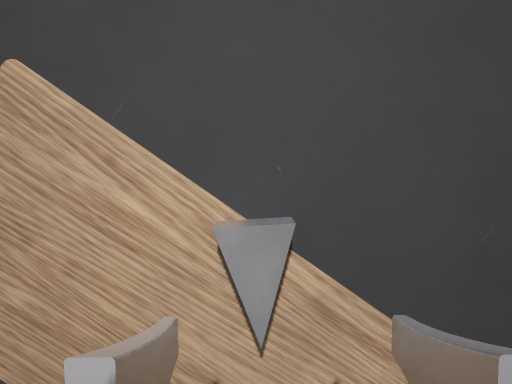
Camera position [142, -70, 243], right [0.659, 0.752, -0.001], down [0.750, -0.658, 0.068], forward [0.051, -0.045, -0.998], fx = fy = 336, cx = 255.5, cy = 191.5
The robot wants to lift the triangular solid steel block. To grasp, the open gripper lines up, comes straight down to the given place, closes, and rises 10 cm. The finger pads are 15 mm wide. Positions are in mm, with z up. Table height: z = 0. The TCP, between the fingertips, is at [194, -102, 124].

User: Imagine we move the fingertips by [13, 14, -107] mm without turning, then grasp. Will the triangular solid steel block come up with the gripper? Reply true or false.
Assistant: false

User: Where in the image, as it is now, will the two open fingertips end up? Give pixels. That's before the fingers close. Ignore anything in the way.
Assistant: [242, 260] and [356, 259]

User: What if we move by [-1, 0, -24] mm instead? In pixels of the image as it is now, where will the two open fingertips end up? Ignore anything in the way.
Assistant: [189, 307] and [368, 306]

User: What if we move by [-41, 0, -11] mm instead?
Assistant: [114, 245] and [313, 244]
